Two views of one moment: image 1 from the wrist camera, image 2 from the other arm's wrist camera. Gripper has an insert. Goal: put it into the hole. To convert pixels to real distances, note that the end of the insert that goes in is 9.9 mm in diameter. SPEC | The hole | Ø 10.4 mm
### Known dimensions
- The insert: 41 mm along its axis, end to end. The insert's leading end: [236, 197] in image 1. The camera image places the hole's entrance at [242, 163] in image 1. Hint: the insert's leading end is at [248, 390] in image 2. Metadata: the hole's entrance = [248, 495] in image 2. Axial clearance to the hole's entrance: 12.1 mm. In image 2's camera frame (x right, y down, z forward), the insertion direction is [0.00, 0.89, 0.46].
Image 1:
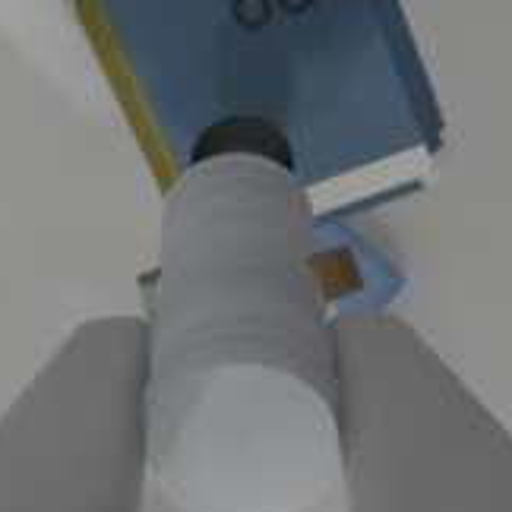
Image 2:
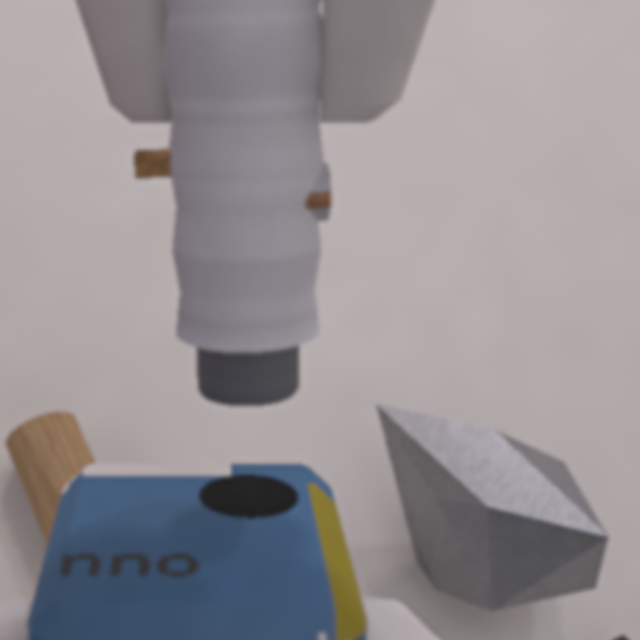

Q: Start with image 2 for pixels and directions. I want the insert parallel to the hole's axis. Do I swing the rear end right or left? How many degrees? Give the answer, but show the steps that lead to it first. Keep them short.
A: Leading end at [248, 390]
30 mm back along its center line: [243, 48]
If it were straight, that would be at [256, 48]
The difference has a component of 12.9 px left
At about 12.06 px/mm, that's 12.9 / 12.06 = 1.1 mm
Its rear end leans asin(1.1 / 30) = 2° that way, so its leading end points right
So: right, 2°
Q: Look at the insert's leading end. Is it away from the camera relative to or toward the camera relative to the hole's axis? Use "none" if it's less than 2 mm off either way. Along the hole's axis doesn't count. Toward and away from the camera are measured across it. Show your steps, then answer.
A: Image 2: leading end at [248, 390], hole at [248, 495]
Image 1: leading end at [236, 197], hole at [242, 163]
Let g be the gap along the axis, d the offset away from image 2's camera, and s the offset to the right in image 2
s ≈ -0.3 mm
In image 2 it looks 10.2 mm out along the axis: 0.9 g + 0.44 d = 10.2
In image 1 it looks 3.2 mm out along the axis: 0.38 g + 0.85 d + 0.36 s = 3.2
Solving: g = 12.1 mm, d = -1.5 mm
So: none
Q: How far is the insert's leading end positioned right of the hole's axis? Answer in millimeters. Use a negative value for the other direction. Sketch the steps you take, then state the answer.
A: Leading end at [248, 390], hole at [248, 495]
Gap along the axis ≈ 12.1 mm
Pushed straight in, it lands at [245, 501]
Its miss has a component of 2.9 px left
Scale that way ≈ 9.75 px/mm
Offset = 2.9 / 9.75 = 0.3 mm
So: -0.3
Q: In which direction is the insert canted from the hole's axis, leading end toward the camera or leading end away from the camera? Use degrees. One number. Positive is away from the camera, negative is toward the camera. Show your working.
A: If it were straight, the insert would be seen about 70° from end-on
It's seen about 70° from end-on
Its rear end leans 70 - 70 = 0°
So: 0
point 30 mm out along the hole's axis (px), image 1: [233, 303]
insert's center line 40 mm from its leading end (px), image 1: [243, 443]
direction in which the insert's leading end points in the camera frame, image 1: [0.02, -0.38, 0.92]
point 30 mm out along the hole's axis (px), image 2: [256, 195]
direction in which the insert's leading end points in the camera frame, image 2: [0.03, 0.89, 0.45]
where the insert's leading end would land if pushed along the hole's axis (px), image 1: [240, 149]
